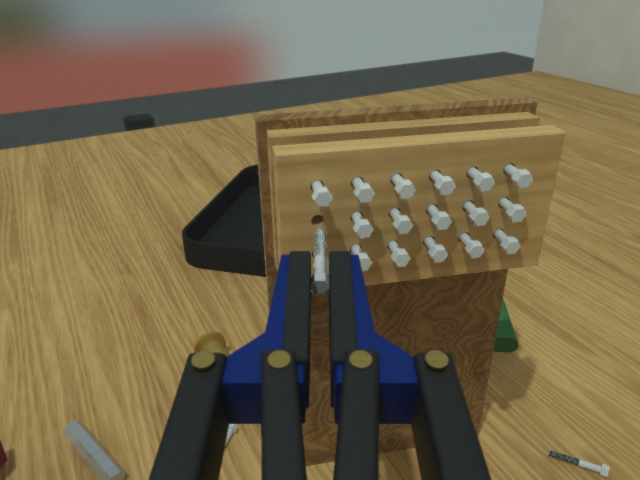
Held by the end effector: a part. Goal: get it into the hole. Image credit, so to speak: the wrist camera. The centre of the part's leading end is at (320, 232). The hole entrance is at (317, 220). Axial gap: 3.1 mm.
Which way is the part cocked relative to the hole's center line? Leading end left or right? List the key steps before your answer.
Leading end at (320, 232)
20 mm back along its center line: (320, 277)
If it were straight, that would be at (334, 267)
The difference has a component of 17.1 px left
At about 3.86 px/mm, that's 17.1 / 3.86 = 4.4 mm
Its back end leans asin(4.4 / 20) = 13° that way, so its leading end points right
So: Right
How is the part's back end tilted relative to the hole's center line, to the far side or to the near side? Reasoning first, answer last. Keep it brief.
Leading end at (320, 232)
20 mm back along its center line: (320, 277)
If it were straight, that would be at (334, 267)
The difference has a component of 3.9 px to the far side
At about 3.21 px/mm, that's 3.9 / 3.21 = 1.2 mm
Its back end leans asin(1.2 / 20) = 3° that way, so its leading end points to the near side
So: Far side
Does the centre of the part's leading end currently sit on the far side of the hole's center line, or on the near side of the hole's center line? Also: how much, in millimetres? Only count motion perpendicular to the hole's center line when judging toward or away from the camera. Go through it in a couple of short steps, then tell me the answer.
Leading end at (320, 232), hole at (317, 220)
Gap along the axis ≈ 3.1 mm
Pushed straight in, it lands at (318, 227)
Its miss has a component of 6.4 px to the far side
Scale that way ≈ 2.99 px/mm
Offset = 6.4 / 2.99 = 2.1 mm
So: 2.1 mm to the far side
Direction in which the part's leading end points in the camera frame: [0.00, -0.59, 0.81]
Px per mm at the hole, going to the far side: 3.0
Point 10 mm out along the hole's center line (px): (324, 236)
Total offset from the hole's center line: 2.2 mm
